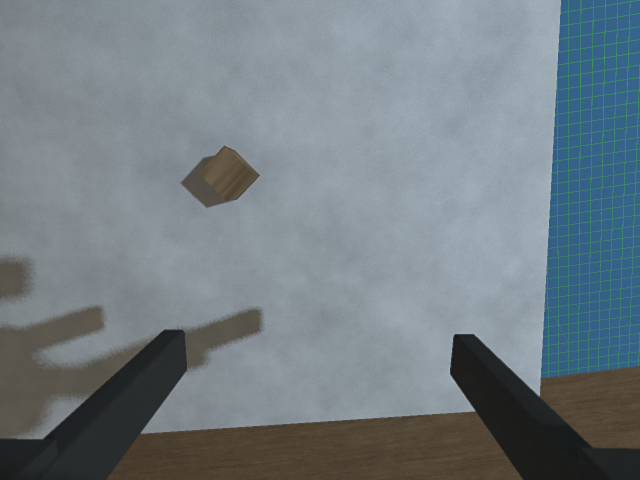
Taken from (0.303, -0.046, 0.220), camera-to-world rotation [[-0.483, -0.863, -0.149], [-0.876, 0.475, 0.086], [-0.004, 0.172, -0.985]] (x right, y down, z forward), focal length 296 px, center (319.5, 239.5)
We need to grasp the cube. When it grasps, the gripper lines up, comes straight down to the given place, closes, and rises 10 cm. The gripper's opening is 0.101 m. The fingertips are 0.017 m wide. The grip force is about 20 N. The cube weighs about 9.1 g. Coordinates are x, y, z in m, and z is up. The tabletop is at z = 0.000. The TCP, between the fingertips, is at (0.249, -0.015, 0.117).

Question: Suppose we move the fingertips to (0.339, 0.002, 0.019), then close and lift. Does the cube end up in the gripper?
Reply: Yes.
